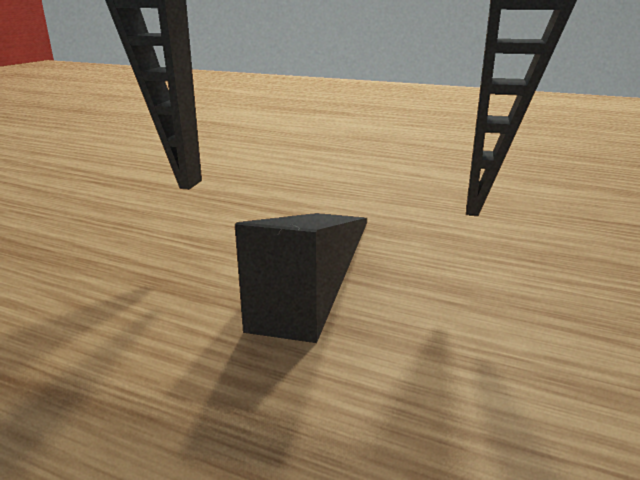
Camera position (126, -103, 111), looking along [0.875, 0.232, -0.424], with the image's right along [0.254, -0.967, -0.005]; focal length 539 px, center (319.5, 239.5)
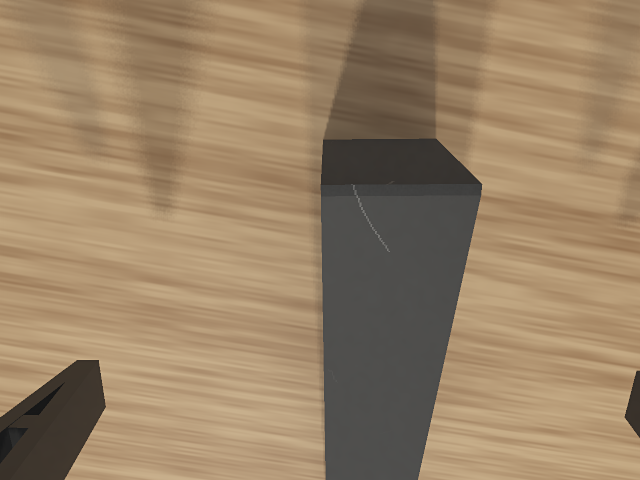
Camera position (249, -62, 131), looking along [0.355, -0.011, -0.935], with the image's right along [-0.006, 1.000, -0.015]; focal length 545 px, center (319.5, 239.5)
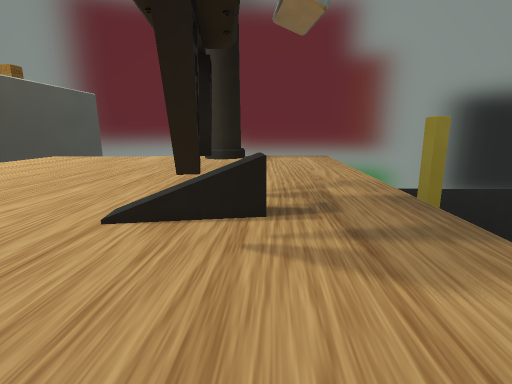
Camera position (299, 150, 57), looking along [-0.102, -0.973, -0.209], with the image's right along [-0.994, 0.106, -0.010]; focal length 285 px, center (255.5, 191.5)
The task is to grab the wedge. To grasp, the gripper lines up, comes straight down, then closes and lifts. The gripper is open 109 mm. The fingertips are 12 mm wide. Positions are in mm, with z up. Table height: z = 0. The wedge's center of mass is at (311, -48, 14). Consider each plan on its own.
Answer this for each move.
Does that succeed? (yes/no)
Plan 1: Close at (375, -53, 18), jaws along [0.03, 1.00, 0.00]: no
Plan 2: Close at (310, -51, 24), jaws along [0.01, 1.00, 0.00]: yes
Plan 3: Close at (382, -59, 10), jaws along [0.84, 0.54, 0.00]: no
